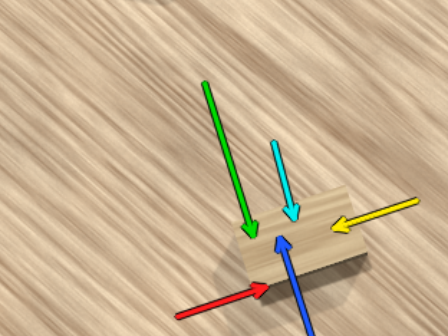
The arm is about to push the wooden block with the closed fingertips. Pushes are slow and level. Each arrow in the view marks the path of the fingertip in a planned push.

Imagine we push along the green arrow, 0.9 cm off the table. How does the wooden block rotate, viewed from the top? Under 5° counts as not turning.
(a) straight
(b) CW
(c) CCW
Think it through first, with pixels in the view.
The push goes from (204, 83) to (253, 235).
In the view, it goes mostly down.
The center of mass is at (301, 239).
The push's line passes left of the center of mass.
Pushing down, left of the center of mass, turns it counterclockwise.
Answer: c
